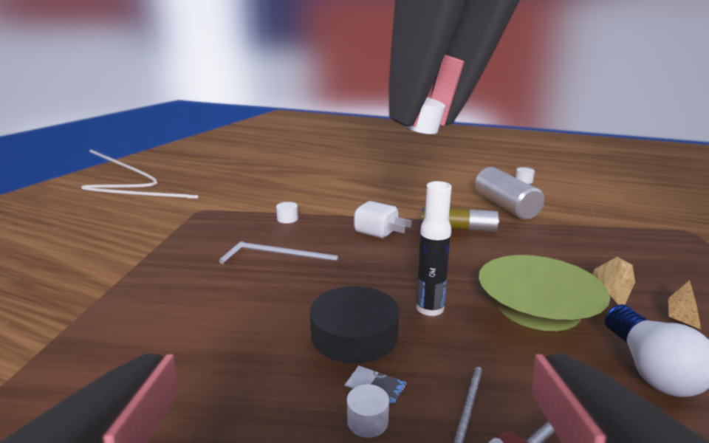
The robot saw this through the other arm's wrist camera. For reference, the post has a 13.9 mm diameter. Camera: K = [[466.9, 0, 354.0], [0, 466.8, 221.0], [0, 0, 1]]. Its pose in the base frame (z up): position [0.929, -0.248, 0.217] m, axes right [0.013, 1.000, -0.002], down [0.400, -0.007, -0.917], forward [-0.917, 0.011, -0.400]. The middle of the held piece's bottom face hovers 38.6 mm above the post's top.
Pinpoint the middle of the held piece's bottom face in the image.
(418, 127)
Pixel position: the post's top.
(439, 185)
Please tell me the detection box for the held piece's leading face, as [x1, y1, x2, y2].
[400, 120, 437, 134]
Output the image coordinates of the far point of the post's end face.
(439, 181)
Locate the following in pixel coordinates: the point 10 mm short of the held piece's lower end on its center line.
(424, 107)
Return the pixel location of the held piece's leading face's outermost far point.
(419, 122)
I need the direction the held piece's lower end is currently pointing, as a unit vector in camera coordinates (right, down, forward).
[-0.21, 0.87, 0.45]
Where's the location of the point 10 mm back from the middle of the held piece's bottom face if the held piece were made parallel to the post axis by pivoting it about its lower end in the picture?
(419, 107)
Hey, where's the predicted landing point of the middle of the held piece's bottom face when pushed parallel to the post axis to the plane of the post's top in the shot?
(414, 199)
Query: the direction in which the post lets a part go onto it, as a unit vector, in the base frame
[0.00, 0.00, -1.00]
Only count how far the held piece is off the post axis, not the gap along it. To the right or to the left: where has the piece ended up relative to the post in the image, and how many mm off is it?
To the left, 12.7 mm
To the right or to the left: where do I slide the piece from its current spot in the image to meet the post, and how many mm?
To the right, 12.7 mm
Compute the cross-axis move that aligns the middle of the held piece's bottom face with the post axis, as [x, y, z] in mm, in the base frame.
[-22.8, 17.0, 0.0]
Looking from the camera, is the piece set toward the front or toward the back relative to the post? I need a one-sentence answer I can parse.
It is set toward the front.
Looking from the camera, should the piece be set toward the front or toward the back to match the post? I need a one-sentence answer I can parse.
It should be set toward the back.
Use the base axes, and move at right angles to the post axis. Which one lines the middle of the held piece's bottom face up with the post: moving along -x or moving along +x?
-x
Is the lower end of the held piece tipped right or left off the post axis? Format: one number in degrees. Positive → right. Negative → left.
-12.7
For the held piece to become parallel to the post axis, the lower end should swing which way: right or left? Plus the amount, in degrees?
12.7° right
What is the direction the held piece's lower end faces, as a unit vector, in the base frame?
[-0.07, -0.21, -0.97]
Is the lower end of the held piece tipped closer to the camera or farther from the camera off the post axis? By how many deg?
2.0° farther
